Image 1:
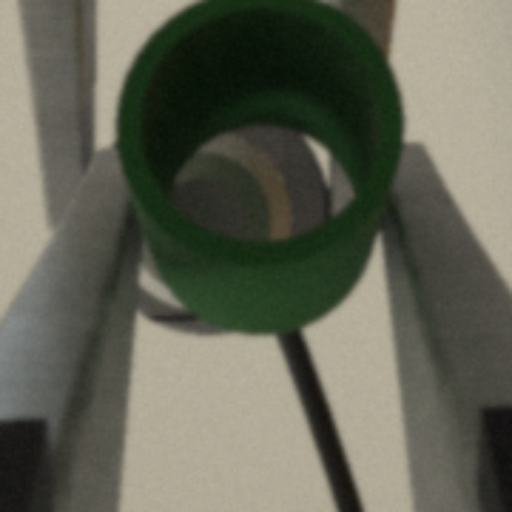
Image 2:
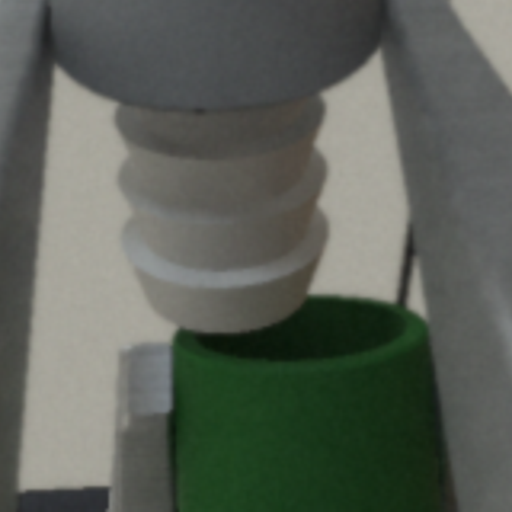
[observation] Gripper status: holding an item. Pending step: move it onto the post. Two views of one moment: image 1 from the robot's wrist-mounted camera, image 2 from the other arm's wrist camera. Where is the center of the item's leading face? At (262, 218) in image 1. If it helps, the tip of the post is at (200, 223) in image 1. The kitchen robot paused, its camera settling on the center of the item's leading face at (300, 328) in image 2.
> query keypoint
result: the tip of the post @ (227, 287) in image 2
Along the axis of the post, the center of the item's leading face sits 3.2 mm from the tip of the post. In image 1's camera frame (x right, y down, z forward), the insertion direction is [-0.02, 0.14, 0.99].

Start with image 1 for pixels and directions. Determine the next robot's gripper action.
Swing the item's rear end 16.1 deg down in the image, pivoting on its leading end. Move the item 5.0 mm left and 0.5 mm down in the image. Then guide it straight on.
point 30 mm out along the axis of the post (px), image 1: (177, 250)
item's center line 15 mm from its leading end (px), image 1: (261, 169)
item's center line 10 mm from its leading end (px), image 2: (307, 475)
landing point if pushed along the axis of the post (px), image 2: (298, 287)
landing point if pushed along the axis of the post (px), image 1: (262, 216)

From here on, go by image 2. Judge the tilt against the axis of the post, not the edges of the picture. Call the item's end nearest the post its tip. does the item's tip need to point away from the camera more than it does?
no

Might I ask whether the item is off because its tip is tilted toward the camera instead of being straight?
No
